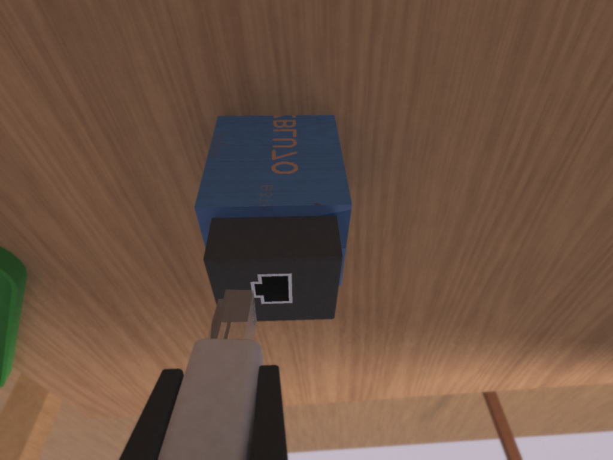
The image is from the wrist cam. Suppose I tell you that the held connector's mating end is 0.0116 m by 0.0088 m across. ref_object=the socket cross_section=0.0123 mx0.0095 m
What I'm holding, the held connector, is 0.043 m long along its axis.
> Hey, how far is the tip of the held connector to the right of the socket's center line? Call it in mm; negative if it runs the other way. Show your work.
Tip at (242, 305), socket at (275, 289)
Gap along the axis ≈ 9.8 mm
Pushed straight in, it lands at (244, 274)
Its miss has a component of 31.6 px to the left
Scale that way ≈ 3.66 px/mm
Offset = 31.6 / 3.66 = 8.6 mm
So: -8.6
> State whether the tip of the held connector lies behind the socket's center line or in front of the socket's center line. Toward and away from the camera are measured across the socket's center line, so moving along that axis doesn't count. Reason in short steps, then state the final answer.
Tip at (242, 305), socket at (275, 289)
Gap along the axis ≈ 9.8 mm
Pushed straight in, it lands at (244, 274)
Its miss has a component of 14.1 px toward the viewer
Scale that way ≈ 2.18 px/mm
Offset = 14.1 / 2.18 = 6.5 mm
So: in front
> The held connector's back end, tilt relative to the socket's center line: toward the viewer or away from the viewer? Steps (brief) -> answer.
If it were straight, the held connector would be seen about 57° from end-on
It's seen about 49° from end-on
Its back end leans 57 - 49 = 8° toward the viewer, so its tip points away from the viewer
So: toward
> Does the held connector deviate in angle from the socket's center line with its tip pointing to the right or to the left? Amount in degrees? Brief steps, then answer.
Tip at (242, 305)
30 mm back along its center line: (215, 430)
If it were straight, that would be at (229, 440)
The difference has a component of 12.9 px to the left
At about 5.44 px/mm, that's 12.9 / 5.44 = 2.4 mm
Its back end leans asin(2.4 / 30) = 5° that way, so its tip points to the right
So: right, 5 degrees
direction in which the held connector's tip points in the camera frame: [0.02, -0.60, 0.80]
